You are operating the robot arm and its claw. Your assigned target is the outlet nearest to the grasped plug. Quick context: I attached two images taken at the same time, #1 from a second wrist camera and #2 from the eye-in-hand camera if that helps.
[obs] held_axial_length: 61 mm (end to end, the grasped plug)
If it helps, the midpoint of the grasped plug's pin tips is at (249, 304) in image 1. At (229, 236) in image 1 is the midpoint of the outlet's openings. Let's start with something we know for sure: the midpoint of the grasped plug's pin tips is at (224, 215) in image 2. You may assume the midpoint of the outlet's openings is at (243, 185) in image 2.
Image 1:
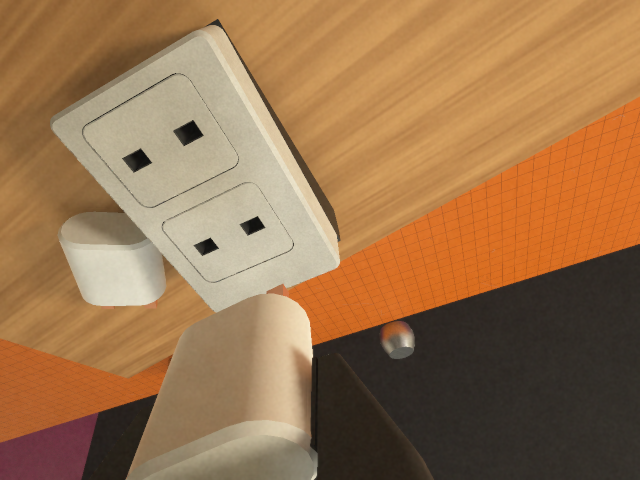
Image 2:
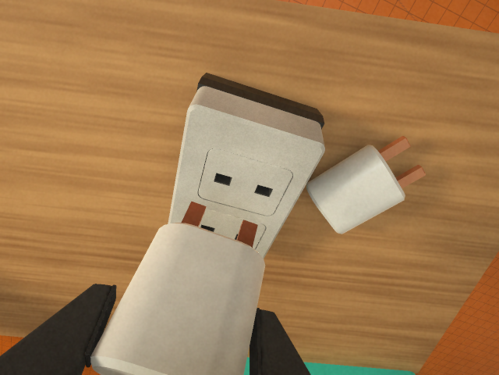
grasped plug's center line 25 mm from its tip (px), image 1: (241, 356)
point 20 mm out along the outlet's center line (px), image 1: (219, 266)
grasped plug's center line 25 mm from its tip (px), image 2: (204, 269)
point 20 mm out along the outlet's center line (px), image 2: (239, 213)
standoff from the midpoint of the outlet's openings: 33.3 mm
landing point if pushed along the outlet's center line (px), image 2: (234, 165)
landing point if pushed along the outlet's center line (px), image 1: (259, 248)

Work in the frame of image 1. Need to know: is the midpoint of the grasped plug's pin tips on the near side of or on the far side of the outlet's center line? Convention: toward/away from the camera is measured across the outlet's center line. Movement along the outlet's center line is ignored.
far side

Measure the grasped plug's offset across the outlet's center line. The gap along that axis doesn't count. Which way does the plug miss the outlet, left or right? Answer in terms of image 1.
right

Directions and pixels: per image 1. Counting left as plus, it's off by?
-12.8 mm

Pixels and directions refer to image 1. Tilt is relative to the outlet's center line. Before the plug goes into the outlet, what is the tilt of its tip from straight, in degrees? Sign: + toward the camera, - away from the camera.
-8.4°

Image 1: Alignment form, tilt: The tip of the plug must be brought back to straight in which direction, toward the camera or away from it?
The tip must be brought back 8.4° toward the camera.

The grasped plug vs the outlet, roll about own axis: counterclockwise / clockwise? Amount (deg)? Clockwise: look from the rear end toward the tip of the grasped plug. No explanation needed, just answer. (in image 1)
0.0°

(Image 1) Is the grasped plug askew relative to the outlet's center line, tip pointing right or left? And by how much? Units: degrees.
left, 0.4°
